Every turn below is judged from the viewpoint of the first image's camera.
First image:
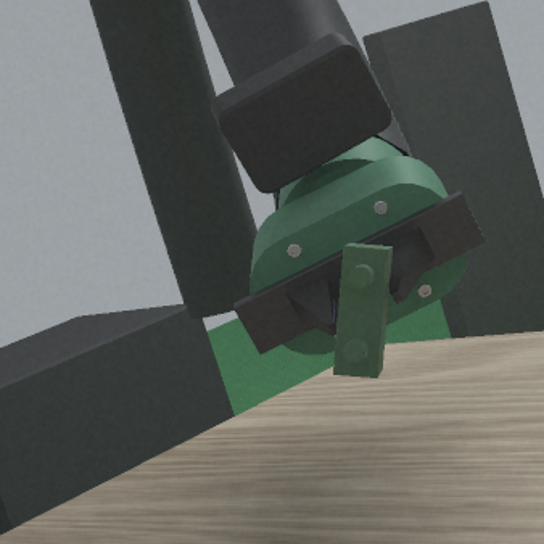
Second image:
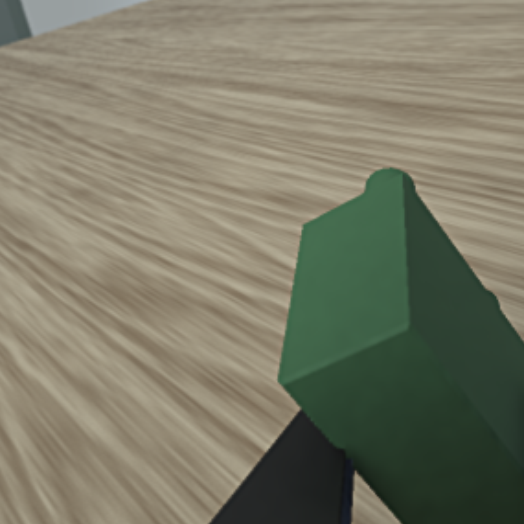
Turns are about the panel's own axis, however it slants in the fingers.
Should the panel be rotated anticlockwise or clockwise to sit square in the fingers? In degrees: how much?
32° anticlockwise
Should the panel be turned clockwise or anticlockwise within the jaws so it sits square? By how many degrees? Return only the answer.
32° anticlockwise
